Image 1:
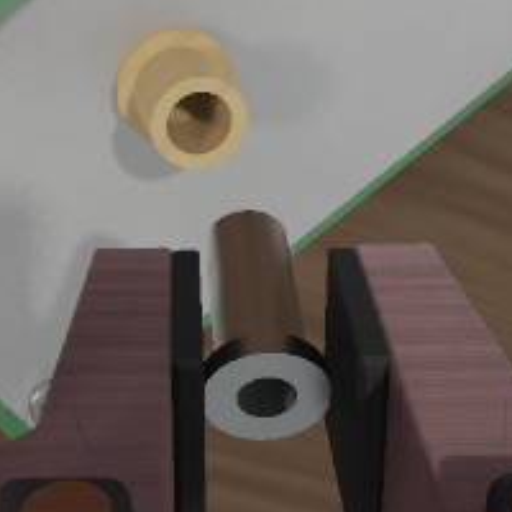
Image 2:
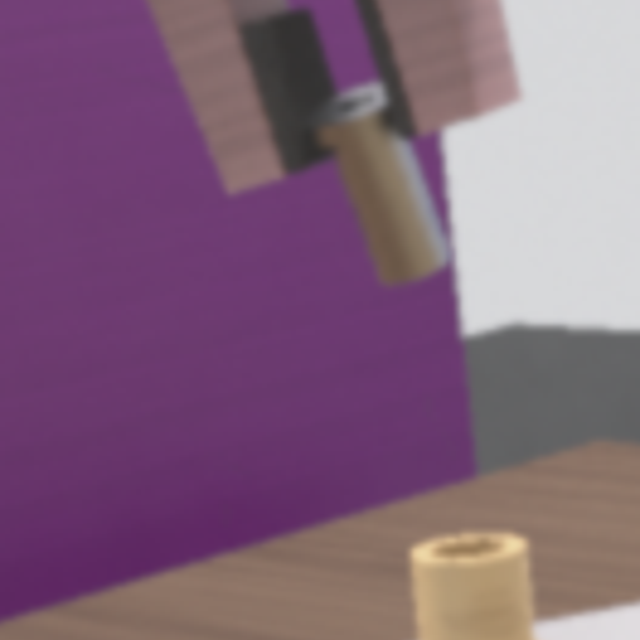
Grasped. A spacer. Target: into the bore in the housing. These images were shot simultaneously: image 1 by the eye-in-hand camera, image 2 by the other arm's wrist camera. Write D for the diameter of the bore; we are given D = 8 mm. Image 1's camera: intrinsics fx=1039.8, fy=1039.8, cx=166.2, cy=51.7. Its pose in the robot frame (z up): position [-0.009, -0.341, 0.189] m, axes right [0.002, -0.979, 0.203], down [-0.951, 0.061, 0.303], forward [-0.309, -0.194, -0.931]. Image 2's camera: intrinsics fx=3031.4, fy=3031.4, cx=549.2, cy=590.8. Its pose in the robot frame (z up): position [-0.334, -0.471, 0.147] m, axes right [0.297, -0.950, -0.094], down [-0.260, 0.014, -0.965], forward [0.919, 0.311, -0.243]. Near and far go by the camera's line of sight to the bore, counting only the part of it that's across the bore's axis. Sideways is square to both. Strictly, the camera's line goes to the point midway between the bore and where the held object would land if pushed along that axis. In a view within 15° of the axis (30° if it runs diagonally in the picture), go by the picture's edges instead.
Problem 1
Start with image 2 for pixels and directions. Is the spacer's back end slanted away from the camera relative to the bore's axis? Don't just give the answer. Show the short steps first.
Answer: If it were straight, the spacer would be seen about 82° from end-on
It's seen about 72° from end-on
Its back end leans 82 - 72 = 10° toward the camera, so its tip points away from the camera
Answer: no
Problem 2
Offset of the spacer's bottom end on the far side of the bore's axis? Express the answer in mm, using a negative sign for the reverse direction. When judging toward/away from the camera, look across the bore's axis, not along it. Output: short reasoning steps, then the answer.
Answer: Image 2: tip at (415, 267), bore at (468, 548)
Image 1: tip at (246, 241), bore at (199, 123)
Let g be the gap along the axis, d the offset away from image 2's camera, and s the offset to the right in image 2
s ≈ -2.3 mm
In image 2 it looks 28.2 mm out along the axis: 0.97 g + 0.23 d = 28.2
In image 1 it looks 11.4 mm out along the axis: 0.43 g - 0.89 d + 0.16 s = 11.4
Solving: g = 28.9 mm, d = 0.7 mm
Answer: 0.7
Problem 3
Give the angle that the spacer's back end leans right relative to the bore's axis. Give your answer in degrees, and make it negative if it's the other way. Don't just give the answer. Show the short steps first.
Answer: Tip at (415, 267)
10 mm back along its center line: (379, 175)
If it were straight, that would be at (404, 165)
The difference has a component of 25.5 px left
At about 10.25 px/mm, that's 25.5 / 10.25 = 2.5 mm
Its back end leans asin(2.5 / 10) = 14° that way, so its tip points right
Answer: -14
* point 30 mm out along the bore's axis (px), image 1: (276, 244)
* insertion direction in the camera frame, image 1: [-0.20, -0.30, 0.93]
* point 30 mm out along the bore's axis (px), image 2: (437, 253)
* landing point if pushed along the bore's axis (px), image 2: (444, 549)
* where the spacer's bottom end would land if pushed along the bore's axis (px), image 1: (178, 125)
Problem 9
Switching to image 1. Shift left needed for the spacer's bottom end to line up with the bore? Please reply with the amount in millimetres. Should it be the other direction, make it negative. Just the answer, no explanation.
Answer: -2.2
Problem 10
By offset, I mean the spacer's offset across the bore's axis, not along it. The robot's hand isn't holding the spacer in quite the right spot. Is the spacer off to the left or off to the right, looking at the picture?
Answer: It's off to the left.
